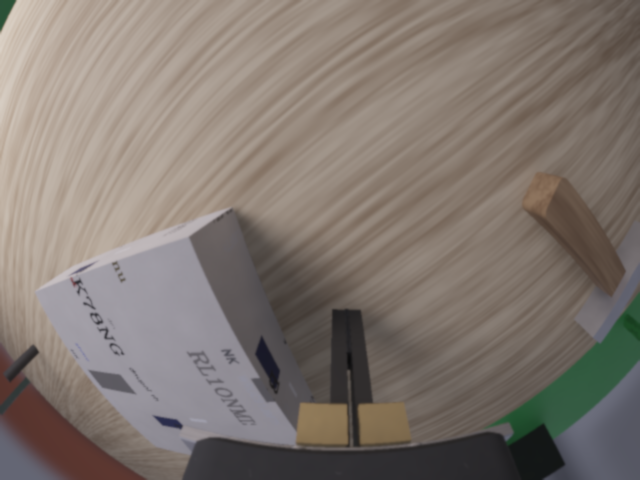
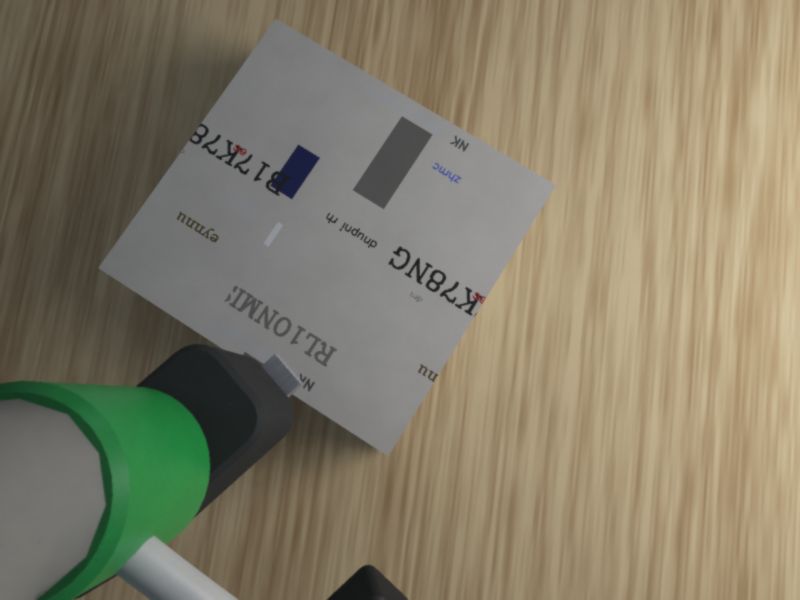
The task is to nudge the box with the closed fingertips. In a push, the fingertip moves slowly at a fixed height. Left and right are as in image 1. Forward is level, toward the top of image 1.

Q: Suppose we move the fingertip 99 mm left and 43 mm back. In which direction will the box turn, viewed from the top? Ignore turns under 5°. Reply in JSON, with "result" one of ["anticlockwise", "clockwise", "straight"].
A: {"result": "straight"}

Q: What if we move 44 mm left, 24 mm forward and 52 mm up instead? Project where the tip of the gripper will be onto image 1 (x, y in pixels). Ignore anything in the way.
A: [238, 341]

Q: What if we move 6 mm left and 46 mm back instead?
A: [333, 369]
